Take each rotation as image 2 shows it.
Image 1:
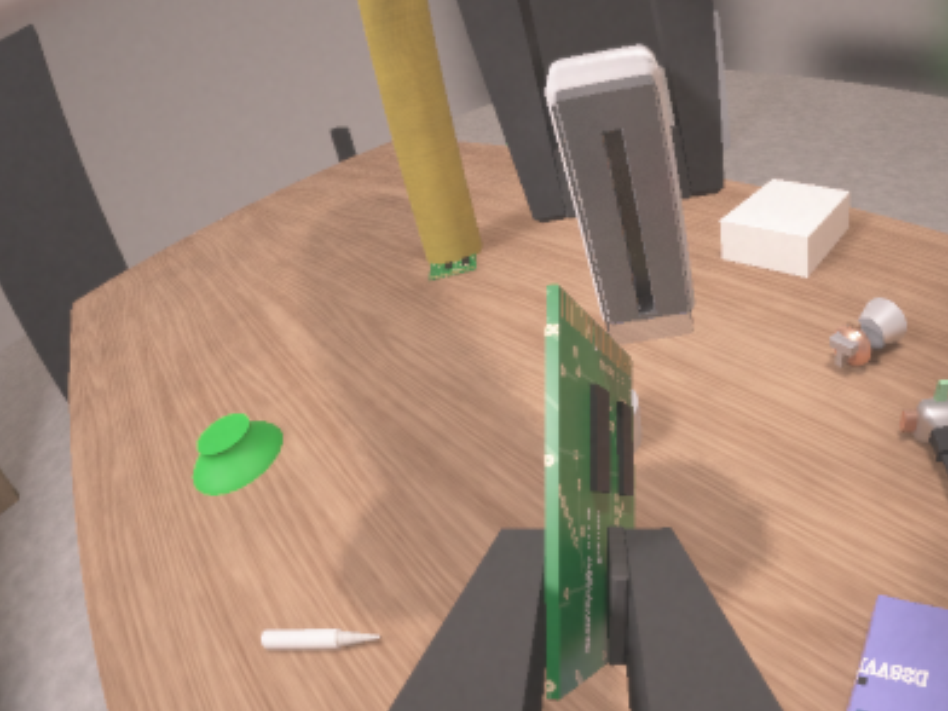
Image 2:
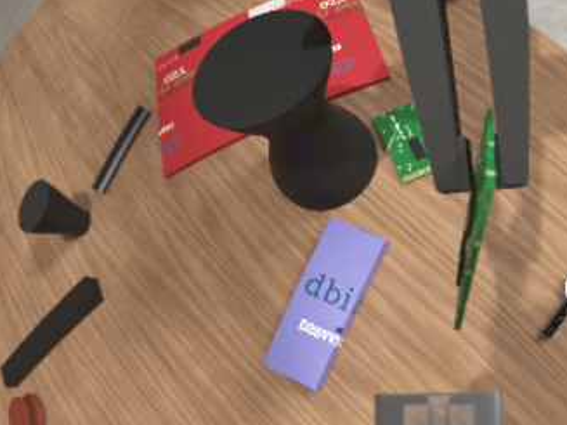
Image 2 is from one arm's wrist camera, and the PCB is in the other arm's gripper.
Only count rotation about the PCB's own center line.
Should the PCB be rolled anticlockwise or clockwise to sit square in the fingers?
Anticlockwise
